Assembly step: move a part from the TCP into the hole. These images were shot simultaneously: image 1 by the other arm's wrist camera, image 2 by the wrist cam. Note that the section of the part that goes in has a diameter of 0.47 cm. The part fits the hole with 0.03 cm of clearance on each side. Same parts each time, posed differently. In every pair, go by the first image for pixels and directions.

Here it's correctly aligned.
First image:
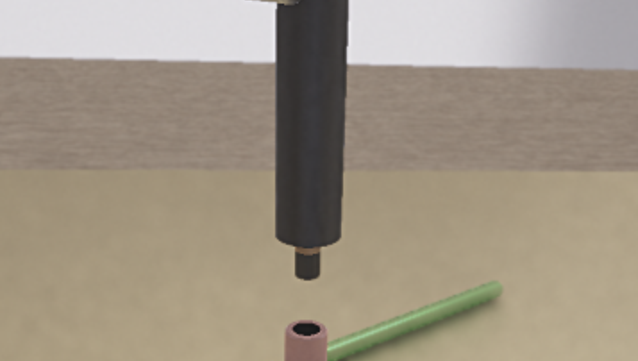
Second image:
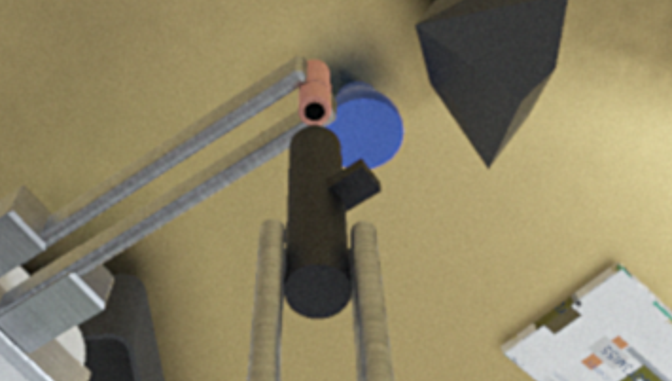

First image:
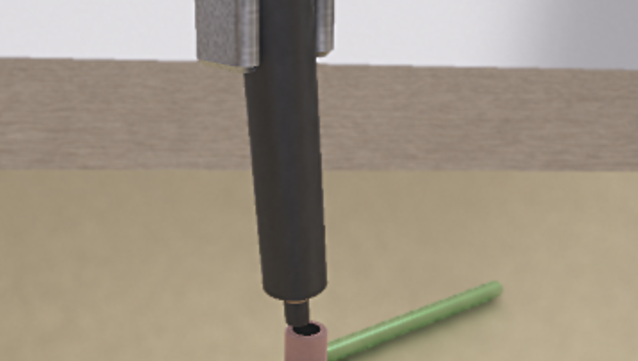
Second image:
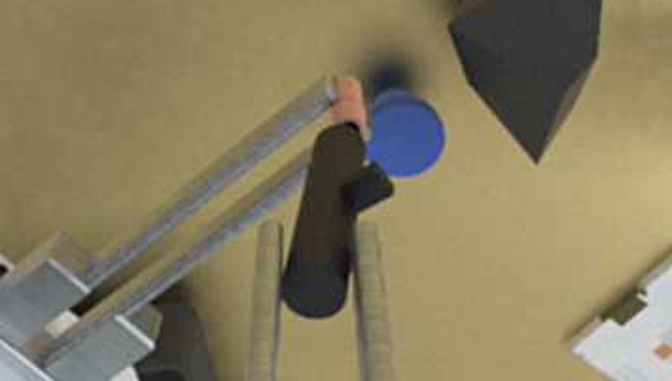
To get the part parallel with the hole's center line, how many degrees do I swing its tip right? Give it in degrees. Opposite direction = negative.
-4
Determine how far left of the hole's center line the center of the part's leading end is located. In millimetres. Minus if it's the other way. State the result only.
+2
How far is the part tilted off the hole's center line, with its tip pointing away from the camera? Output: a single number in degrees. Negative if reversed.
+6
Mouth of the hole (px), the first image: [306, 328]
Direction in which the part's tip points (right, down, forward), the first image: [0.07, 0.87, 0.48]

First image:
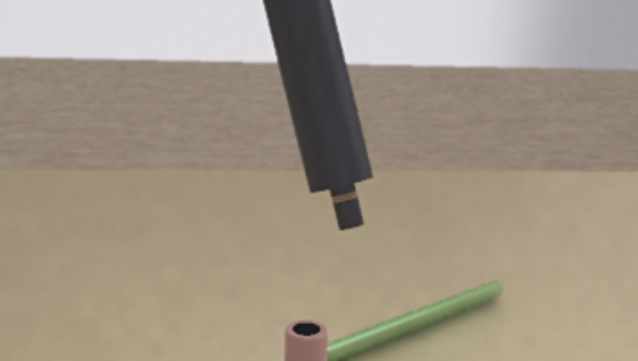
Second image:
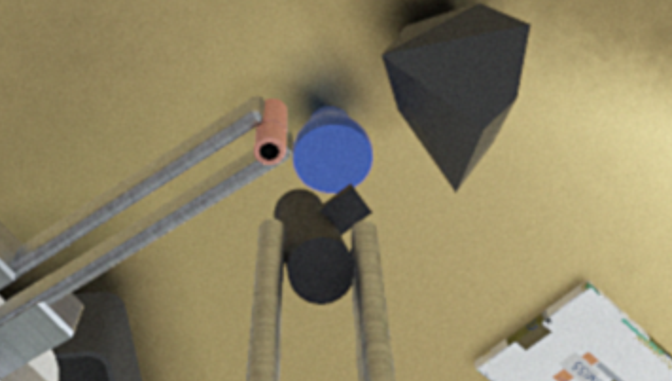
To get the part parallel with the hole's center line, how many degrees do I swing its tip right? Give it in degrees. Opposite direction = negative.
-15
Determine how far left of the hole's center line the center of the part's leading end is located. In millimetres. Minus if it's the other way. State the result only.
-8
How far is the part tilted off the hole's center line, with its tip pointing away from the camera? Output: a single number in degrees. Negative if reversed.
-16
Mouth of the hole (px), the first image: [306, 328]
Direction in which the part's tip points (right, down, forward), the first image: [0.24, 0.96, 0.12]

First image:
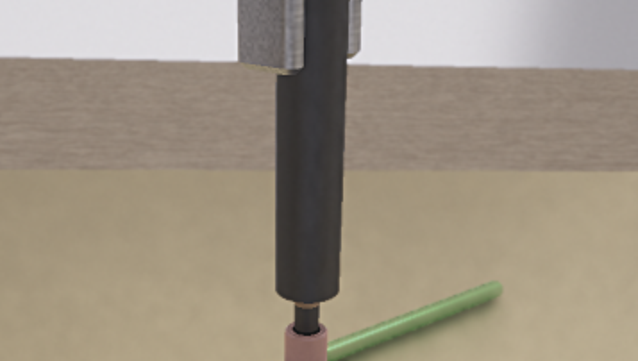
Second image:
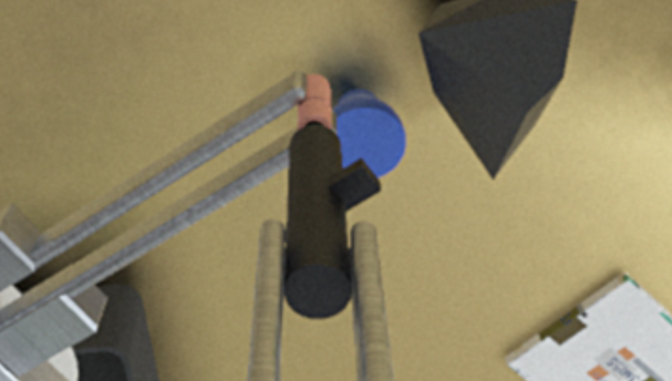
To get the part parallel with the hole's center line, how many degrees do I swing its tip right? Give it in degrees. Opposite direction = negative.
0
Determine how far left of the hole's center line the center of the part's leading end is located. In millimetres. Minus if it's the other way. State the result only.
0
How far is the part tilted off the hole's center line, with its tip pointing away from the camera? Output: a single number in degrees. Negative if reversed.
0
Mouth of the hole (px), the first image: [306, 328]
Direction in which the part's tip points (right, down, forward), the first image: [-0.01, 0.92, 0.40]

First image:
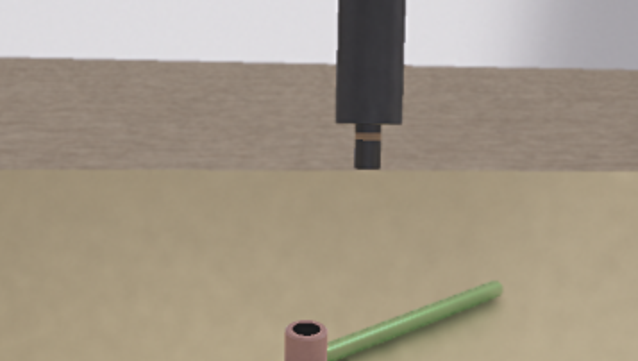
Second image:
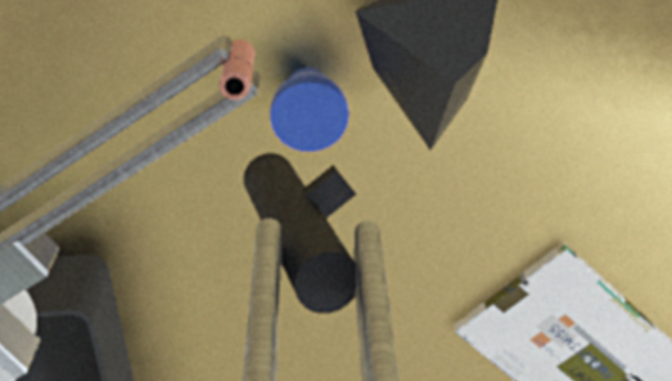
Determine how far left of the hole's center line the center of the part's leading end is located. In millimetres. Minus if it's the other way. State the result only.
-10
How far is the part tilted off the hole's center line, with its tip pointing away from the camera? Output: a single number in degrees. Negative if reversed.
-16
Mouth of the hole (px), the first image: [306, 328]
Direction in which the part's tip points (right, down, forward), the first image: [-0.02, 0.99, 0.13]
